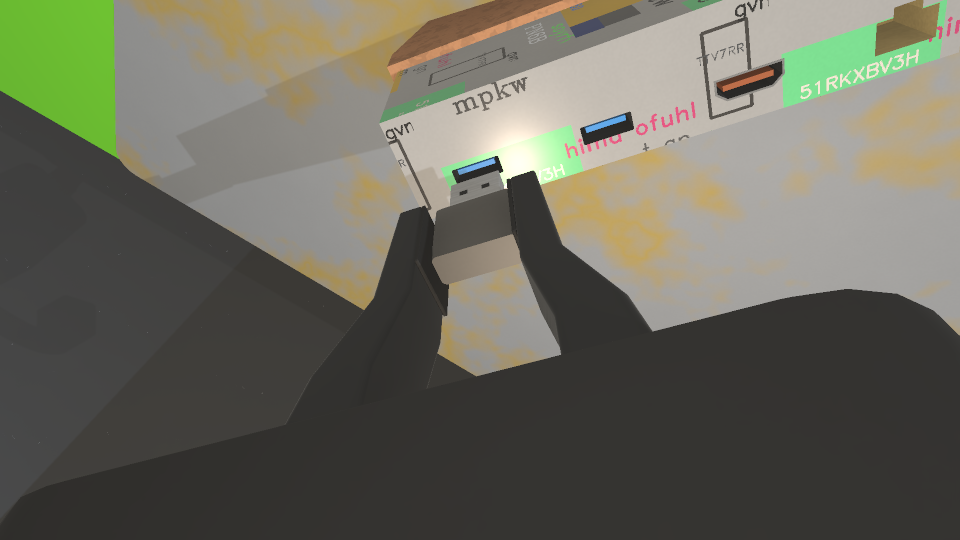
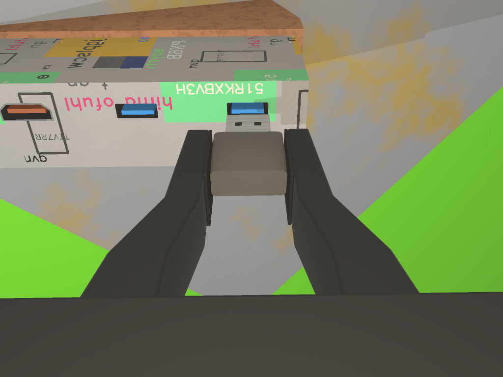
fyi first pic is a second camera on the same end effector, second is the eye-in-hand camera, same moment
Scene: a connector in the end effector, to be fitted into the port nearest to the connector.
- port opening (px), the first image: (477, 171)
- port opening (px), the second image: (247, 109)
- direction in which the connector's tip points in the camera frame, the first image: [-0.01, -0.59, 0.81]
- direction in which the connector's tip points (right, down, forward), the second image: [-0.01, -0.59, 0.81]
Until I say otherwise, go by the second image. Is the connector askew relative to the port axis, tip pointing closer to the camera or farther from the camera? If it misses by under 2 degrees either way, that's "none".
none
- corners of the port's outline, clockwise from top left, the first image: (451, 170), (497, 155), (503, 171), (458, 186)
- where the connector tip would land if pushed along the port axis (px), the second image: (247, 109)
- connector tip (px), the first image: (477, 185)
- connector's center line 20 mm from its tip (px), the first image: (478, 231)
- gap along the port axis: 7.3 mm
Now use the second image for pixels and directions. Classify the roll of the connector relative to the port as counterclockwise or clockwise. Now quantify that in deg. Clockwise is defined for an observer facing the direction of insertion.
0.0 degrees
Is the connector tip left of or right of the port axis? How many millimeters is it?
0.1 mm right
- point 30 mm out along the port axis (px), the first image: (478, 237)
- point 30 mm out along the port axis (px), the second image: (248, 165)
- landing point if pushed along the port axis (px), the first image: (477, 171)
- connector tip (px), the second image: (248, 121)
